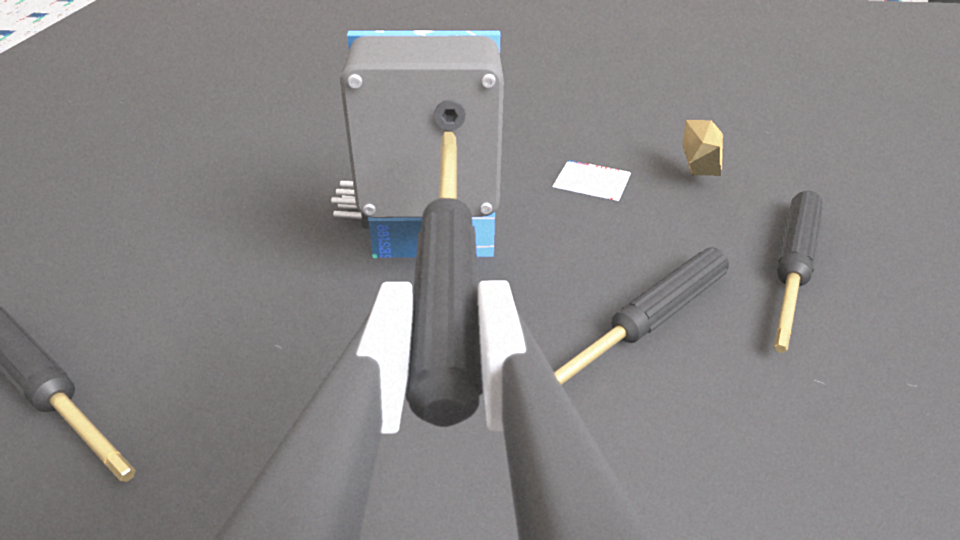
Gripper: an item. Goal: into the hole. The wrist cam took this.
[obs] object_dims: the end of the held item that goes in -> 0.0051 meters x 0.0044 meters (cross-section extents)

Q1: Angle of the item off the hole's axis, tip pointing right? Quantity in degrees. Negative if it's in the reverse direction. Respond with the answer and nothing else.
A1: 0

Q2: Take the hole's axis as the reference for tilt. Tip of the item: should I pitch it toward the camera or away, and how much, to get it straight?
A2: Toward, 2°

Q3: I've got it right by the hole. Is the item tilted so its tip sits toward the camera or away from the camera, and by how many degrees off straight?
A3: Tip away from the camera, 2°

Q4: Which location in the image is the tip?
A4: (448, 137)

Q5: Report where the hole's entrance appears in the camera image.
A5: (449, 116)

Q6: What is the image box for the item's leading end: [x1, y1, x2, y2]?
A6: [441, 131, 455, 143]

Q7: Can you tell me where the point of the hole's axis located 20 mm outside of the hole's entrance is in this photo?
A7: (449, 143)

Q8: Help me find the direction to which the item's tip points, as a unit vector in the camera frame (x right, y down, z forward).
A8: [-0.03, -0.59, 0.80]

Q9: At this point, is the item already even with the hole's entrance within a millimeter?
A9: No

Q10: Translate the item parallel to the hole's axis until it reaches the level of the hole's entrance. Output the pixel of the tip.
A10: (448, 117)

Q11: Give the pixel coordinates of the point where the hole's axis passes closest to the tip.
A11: (449, 136)
